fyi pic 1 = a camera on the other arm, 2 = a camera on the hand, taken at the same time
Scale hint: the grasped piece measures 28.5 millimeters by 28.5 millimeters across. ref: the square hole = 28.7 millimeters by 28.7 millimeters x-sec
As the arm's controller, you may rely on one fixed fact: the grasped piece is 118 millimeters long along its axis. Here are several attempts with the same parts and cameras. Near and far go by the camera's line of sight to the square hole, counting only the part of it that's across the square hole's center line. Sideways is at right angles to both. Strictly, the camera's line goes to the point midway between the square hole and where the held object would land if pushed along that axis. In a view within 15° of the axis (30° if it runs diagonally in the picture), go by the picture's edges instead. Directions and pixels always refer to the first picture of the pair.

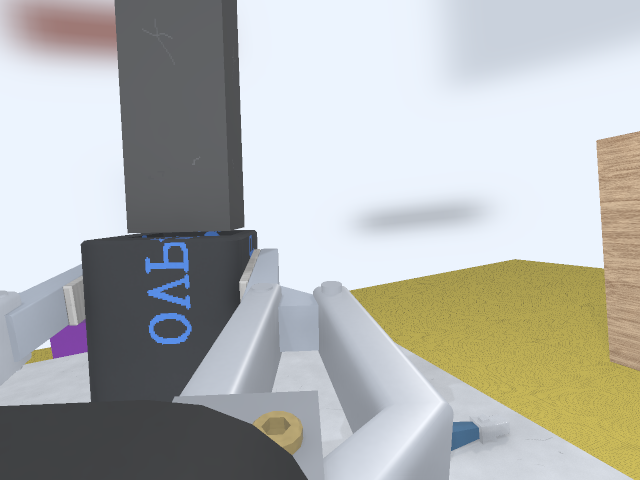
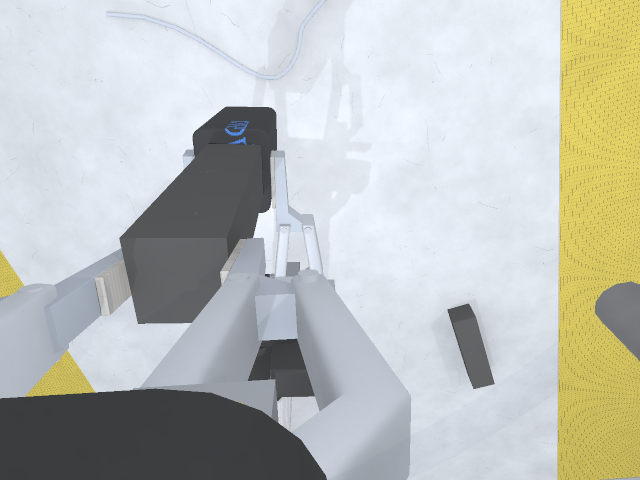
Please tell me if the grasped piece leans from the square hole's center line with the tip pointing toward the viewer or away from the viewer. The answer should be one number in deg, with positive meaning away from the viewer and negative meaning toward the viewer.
0

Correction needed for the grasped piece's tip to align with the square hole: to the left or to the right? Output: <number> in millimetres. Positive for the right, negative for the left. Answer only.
0

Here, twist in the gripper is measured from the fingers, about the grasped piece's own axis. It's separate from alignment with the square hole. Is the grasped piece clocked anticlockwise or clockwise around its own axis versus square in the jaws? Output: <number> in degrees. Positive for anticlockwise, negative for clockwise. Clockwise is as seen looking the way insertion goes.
-3

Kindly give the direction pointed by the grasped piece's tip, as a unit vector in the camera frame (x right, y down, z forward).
[0.02, 1.00, 0.07]

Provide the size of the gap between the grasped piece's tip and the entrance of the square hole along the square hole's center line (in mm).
1

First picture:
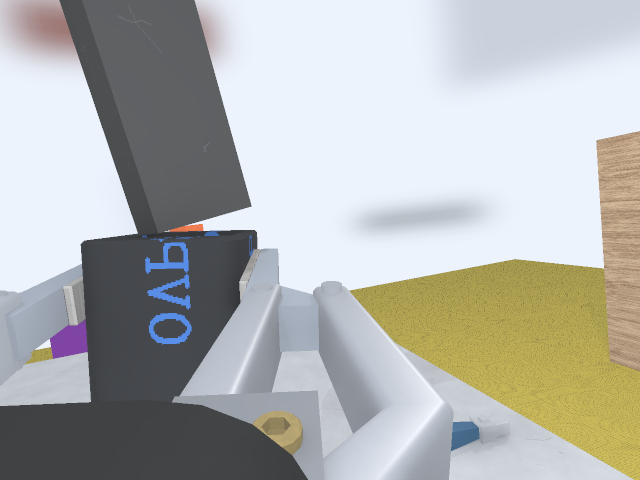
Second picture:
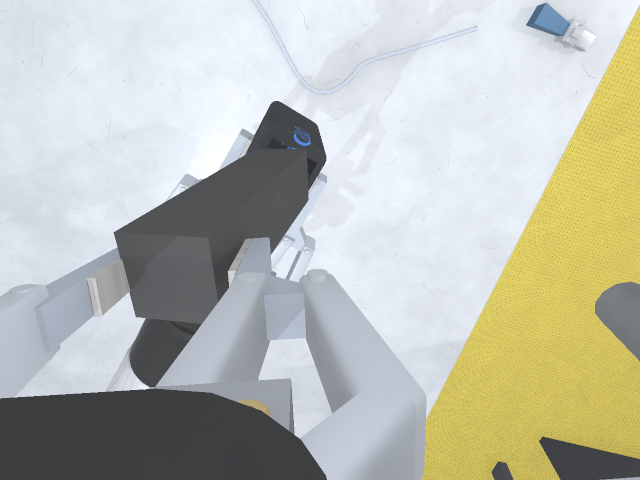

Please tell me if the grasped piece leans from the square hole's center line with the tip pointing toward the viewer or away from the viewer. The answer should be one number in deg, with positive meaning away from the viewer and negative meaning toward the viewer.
3

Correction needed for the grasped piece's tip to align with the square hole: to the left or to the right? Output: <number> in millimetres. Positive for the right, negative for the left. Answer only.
0

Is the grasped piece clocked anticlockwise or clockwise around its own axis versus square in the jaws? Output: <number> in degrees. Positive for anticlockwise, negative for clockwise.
0

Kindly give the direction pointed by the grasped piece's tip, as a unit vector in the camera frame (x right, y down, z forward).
[0.24, 0.95, 0.18]

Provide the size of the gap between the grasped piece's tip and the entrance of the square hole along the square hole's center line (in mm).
4

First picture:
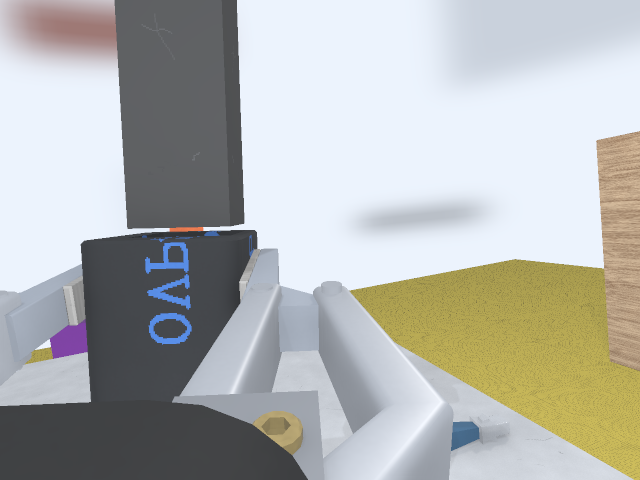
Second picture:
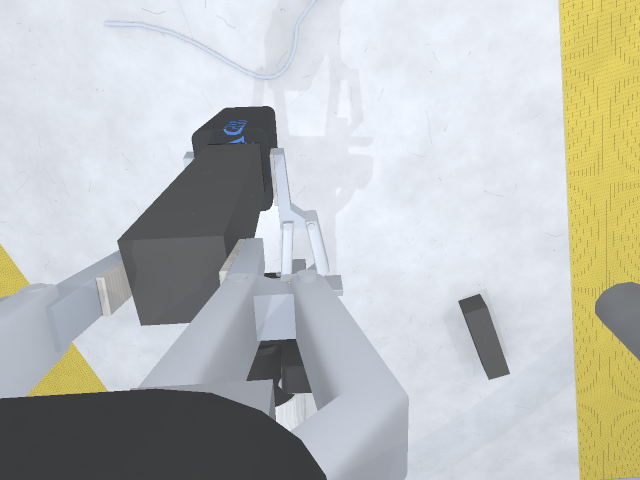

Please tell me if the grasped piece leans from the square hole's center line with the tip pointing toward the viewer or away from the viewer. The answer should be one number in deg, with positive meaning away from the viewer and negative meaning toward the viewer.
0

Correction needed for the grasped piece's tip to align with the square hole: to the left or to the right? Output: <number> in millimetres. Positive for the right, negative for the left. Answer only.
0

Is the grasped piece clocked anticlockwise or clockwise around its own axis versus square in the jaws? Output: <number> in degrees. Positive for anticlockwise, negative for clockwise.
0

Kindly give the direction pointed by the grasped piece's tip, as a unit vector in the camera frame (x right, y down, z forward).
[0.02, 1.00, 0.07]

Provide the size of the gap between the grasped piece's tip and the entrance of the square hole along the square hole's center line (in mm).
3

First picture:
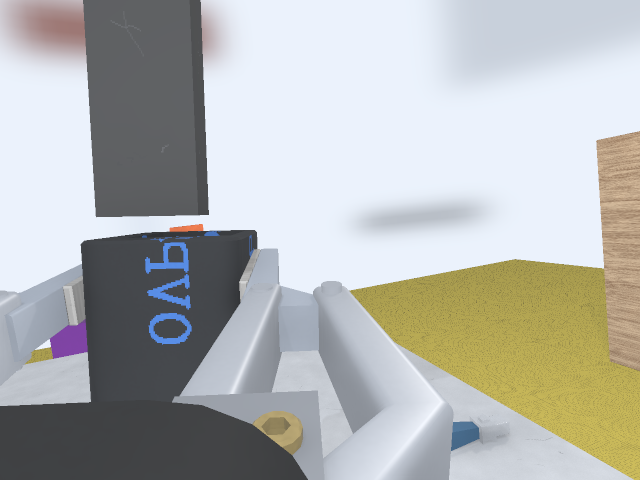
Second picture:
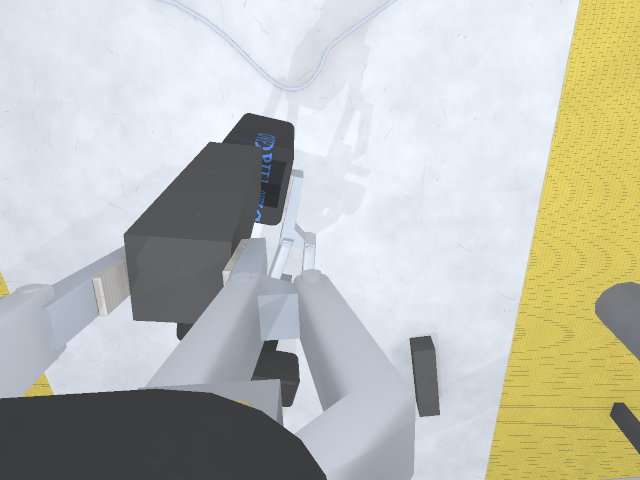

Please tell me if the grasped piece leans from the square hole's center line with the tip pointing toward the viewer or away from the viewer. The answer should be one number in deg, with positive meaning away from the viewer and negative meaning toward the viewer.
0

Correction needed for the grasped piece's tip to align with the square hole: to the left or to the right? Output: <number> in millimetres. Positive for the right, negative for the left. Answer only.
10

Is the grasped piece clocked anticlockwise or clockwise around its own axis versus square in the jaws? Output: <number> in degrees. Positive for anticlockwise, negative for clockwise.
-8

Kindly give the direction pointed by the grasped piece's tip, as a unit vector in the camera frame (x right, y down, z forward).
[0.02, 1.00, 0.07]

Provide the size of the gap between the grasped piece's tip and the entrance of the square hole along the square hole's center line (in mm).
6

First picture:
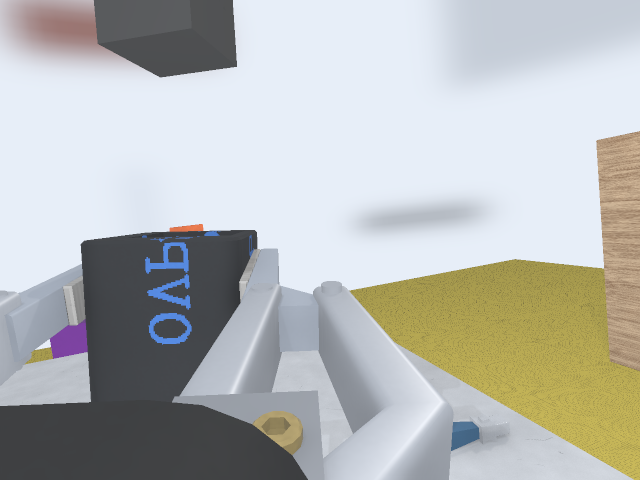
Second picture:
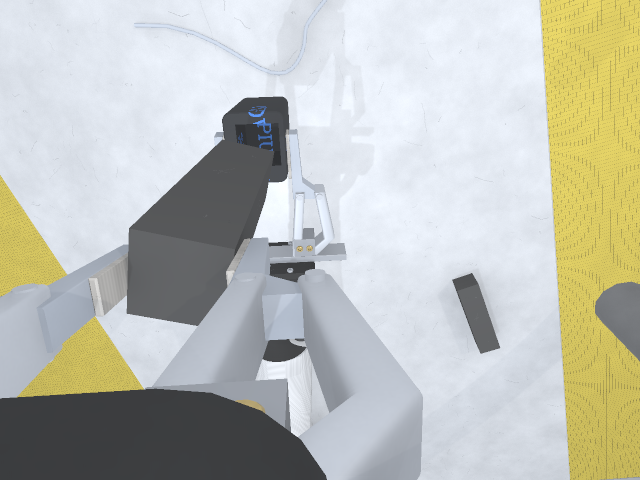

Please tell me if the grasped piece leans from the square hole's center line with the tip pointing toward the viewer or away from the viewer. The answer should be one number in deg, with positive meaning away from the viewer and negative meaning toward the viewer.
-1

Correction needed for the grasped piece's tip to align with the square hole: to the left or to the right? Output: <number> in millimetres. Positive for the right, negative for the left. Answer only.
3

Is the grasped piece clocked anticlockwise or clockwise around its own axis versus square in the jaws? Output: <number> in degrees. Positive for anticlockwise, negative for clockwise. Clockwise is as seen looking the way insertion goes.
-15

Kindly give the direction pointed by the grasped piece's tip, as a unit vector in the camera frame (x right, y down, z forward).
[0.05, 1.00, 0.07]

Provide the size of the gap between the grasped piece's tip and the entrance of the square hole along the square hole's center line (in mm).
54

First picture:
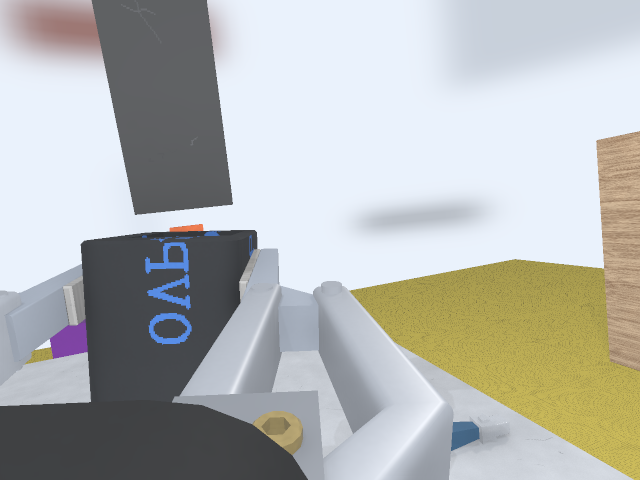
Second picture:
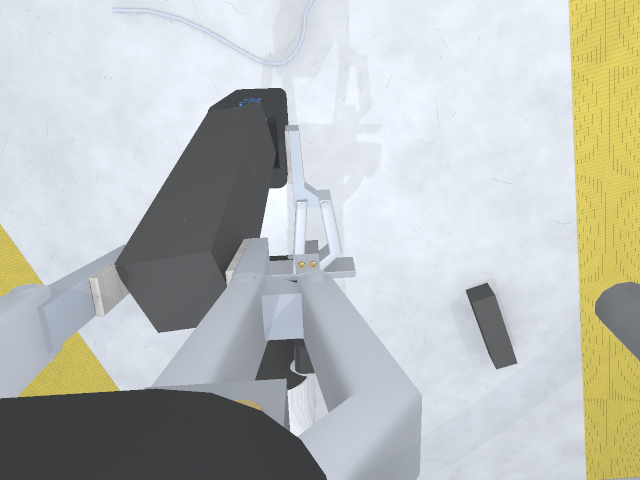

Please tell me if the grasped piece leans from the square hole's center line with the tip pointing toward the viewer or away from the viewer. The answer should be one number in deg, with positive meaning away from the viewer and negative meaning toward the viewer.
11

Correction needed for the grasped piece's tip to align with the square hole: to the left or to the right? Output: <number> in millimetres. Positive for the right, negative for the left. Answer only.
1

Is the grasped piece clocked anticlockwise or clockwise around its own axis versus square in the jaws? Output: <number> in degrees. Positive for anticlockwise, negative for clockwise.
10

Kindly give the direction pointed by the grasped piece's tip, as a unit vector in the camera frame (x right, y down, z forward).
[0.07, 0.96, 0.28]

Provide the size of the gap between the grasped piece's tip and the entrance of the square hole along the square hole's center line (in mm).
10
